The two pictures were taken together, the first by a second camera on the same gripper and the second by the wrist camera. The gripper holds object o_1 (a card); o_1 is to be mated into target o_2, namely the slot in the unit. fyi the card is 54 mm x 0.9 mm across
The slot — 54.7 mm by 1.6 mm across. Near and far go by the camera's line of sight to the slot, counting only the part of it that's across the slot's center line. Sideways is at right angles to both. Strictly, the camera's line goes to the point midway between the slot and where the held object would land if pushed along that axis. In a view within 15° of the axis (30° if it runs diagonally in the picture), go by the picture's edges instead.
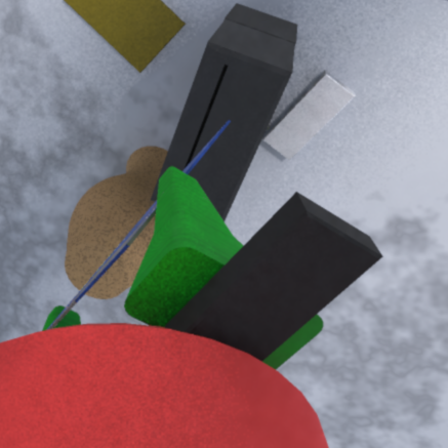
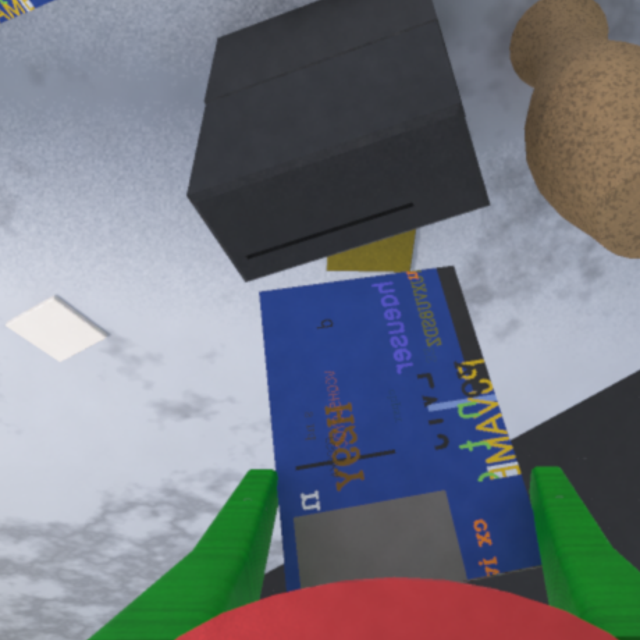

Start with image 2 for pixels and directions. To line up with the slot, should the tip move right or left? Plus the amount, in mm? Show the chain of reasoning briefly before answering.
Tip at (358, 278), slot at (328, 231)
Gap along the axis ≈ 27.1 mm
Pushed straight in, it lands at (354, 218)
Its miss has a component of 26.4 px right
Scale that way ≈ 3.32 px/mm
Offset = 26.4 / 3.32 = 8.0 mm
Answer: Left, 8.0 mm

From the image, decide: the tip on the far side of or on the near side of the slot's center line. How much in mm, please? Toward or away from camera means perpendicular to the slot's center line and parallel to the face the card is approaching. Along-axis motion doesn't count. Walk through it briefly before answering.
Image 2: tip at (358, 278), slot at (328, 231)
Image 1: tip at (188, 166), slot at (204, 122)
Let g be the gap along the axis, d the offset away from image 2's camera, and s the offset to the right in image 2
s ≈ 8.0 mm
In image 2 it looks 12.9 mm out along the axis: 0.61 g + 0.79 d - 0.02 s = 12.9
In image 1 it looks 2.2 mm across the axis (right is positive): -0.97 d - 0.26 s = 2.2
Solving: g = 27.1 mm, d = -4.4 mm
Answer: Near side, 4.4 mm

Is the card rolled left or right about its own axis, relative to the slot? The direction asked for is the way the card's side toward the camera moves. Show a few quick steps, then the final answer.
Across its tip, its midline runs from (264, 291) to (448, 266)
Matched to the slot, that would run from (272, 309) to (446, 247)
So it's rolled about 18° right
Answer: Right

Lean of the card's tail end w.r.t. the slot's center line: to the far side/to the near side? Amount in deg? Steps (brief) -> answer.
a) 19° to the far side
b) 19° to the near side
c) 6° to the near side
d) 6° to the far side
Tip at (358, 278)
50 mm back along its center line: (391, 436)
If it were straight, that would be at (368, 425)
The difference has a component of 14.3 px to the far side
At about 2.6 px/mm, that's 14.3 / 2.6 = 5.5 mm
Its tail end leans asin(5.5 / 50) = 6° that way, so its tip points to the near side
Answer: d
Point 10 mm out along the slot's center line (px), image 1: (200, 130)
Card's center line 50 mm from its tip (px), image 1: (134, 230)
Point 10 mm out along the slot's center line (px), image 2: (328, 252)
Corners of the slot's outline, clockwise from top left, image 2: (247, 255), (410, 202), (411, 206), (249, 258)
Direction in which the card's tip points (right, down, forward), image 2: [-0.20, -0.78, 0.59]
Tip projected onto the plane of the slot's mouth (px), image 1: (200, 140)
